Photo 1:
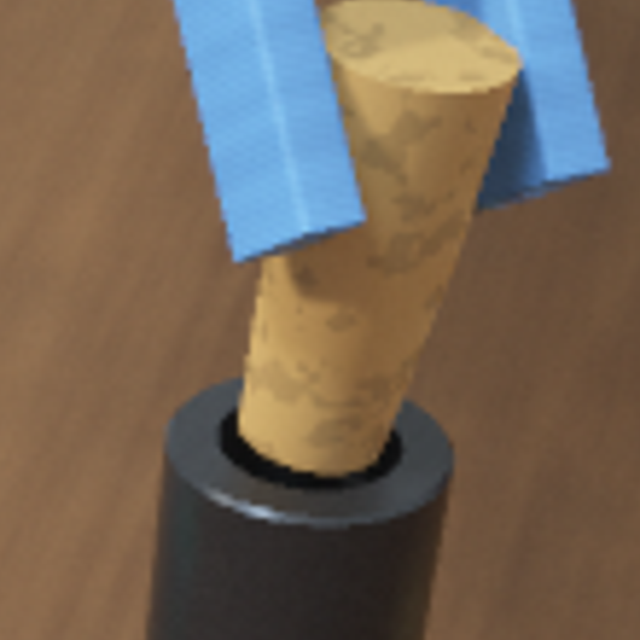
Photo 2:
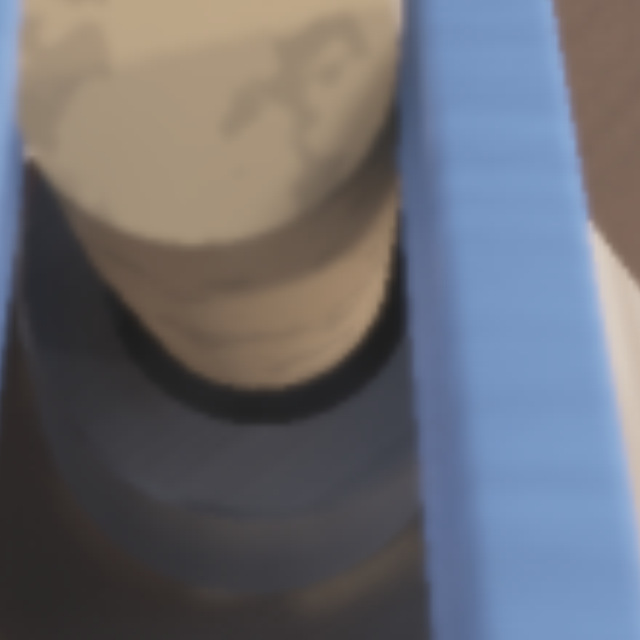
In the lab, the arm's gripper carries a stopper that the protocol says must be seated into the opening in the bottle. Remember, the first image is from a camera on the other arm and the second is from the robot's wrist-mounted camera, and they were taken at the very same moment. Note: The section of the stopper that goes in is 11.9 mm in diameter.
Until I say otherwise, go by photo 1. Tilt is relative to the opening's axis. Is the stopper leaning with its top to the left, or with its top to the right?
Top to the right
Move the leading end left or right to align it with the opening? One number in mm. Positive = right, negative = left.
0.0
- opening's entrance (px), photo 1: [309, 441]
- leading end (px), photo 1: [310, 432]
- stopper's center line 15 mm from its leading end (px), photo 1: [363, 237]
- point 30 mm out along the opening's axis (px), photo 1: [366, 23]
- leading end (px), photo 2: [260, 261]
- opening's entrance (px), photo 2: [261, 262]
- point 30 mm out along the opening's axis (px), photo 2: [276, 99]
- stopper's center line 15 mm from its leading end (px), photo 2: [231, 158]
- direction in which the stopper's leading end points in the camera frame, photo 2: [0.07, 0.44, 0.90]
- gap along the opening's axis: 0.7 mm
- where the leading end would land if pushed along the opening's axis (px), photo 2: [260, 264]
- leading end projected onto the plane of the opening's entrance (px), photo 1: [309, 440]
